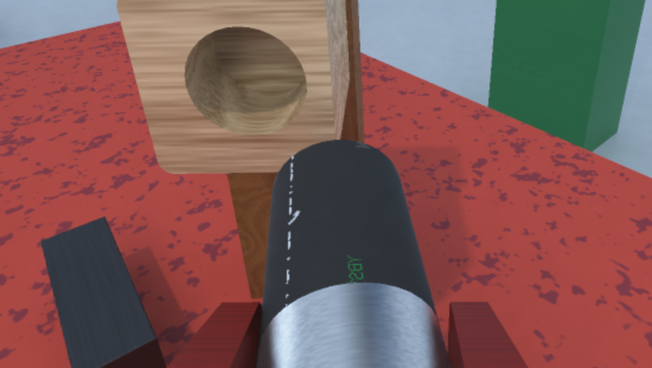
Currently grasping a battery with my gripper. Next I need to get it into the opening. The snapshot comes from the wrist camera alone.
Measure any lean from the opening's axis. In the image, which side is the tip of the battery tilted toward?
Left
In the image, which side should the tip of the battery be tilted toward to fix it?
Right
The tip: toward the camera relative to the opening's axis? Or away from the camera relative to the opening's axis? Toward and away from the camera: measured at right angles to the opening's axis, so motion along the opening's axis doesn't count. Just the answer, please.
away
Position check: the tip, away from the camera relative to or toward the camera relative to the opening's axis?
away
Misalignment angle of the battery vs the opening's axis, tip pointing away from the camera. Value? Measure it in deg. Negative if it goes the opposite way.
3
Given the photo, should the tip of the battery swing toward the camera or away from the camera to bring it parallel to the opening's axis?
toward
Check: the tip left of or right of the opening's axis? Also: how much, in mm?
right, 32 mm
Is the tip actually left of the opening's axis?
no
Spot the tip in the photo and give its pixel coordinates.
(337, 193)
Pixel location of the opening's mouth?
(246, 83)
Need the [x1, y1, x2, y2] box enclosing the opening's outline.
[184, 27, 306, 134]
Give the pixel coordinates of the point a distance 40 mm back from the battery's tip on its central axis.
(349, 325)
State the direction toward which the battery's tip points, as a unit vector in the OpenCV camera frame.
[-0.14, -0.45, 0.88]
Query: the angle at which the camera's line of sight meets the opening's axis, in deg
30 deg
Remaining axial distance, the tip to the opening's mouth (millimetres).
22 mm
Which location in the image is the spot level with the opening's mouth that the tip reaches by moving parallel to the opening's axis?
(344, 146)
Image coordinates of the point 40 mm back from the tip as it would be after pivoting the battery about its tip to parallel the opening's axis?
(319, 327)
